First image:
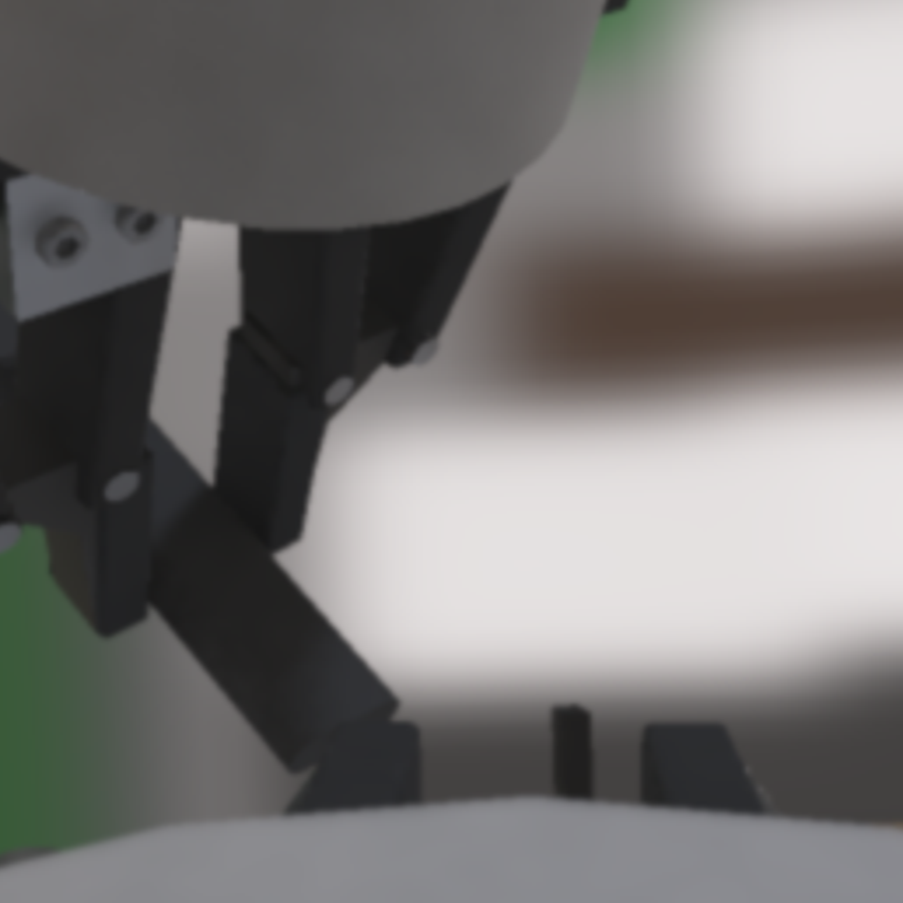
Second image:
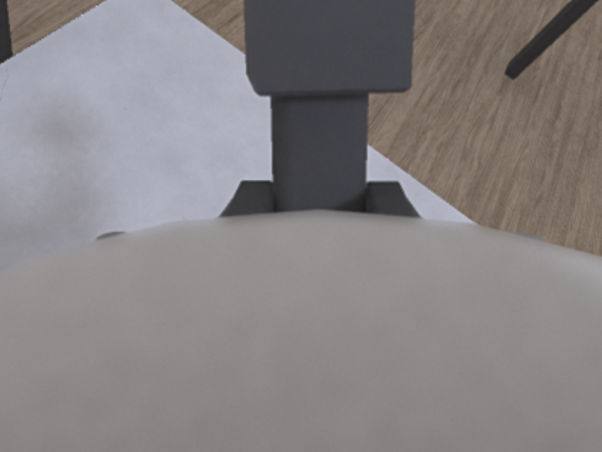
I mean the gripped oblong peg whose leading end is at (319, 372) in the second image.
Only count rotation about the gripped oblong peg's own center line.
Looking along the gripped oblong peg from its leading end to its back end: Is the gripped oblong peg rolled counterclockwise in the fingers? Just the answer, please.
no

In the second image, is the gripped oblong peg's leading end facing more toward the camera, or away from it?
away
